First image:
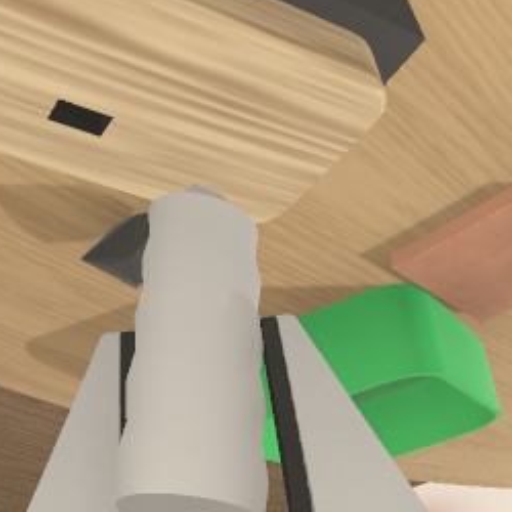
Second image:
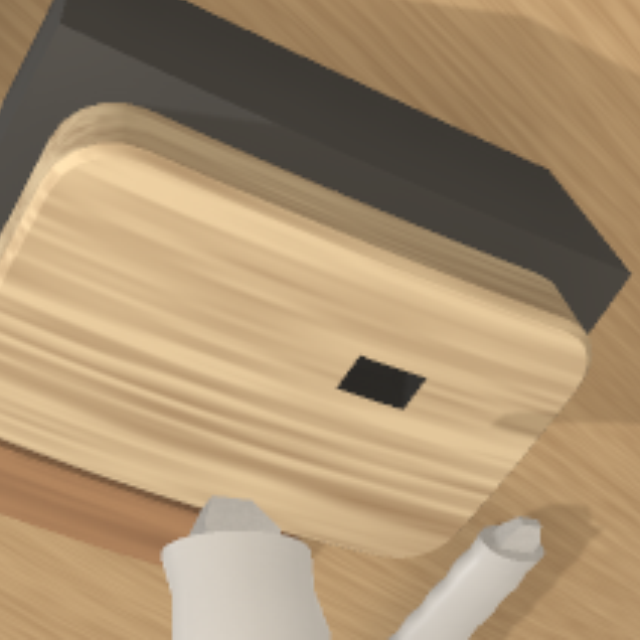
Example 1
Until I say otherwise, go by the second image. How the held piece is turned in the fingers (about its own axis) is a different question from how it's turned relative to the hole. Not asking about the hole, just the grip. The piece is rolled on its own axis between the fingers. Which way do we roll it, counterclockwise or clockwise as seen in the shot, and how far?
Counterclockwise, 29.8°
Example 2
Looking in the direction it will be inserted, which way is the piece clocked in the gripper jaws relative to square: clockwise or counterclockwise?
Clockwise
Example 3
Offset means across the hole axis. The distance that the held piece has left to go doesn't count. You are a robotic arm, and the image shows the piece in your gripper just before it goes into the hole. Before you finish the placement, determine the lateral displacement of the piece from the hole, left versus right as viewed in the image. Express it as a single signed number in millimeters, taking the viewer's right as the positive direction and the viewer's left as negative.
-20 mm
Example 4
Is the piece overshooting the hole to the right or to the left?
left
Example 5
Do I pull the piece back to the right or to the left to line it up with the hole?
right
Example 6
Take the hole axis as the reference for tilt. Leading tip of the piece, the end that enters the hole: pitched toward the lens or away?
Toward the lens
